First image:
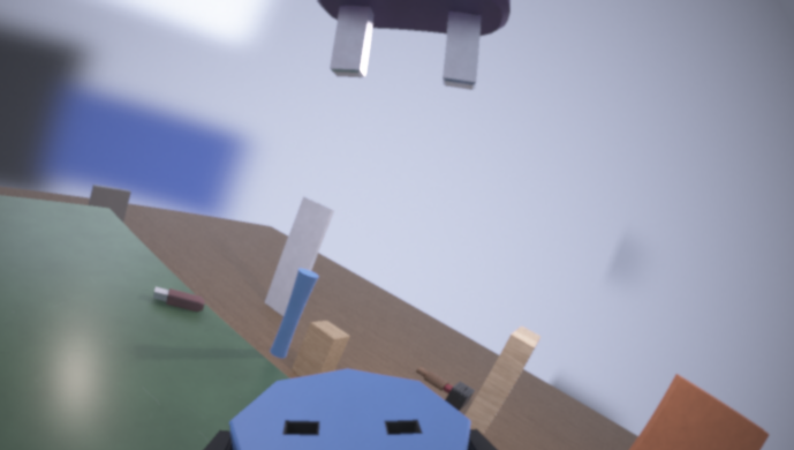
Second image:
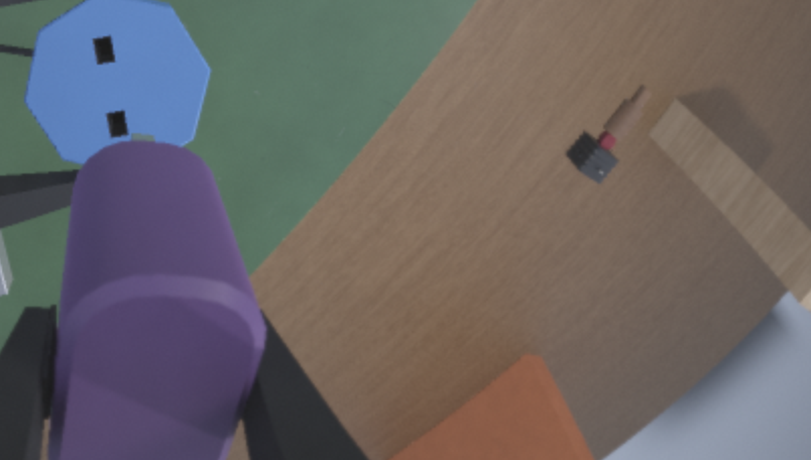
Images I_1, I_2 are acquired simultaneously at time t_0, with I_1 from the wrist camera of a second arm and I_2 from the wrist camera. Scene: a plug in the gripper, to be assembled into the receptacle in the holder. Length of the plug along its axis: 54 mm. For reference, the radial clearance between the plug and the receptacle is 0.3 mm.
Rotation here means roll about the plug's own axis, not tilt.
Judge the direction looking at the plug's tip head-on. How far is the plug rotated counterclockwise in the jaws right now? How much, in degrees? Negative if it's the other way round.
6

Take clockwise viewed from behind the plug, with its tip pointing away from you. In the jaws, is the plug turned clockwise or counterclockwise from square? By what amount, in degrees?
Clockwise, 6°
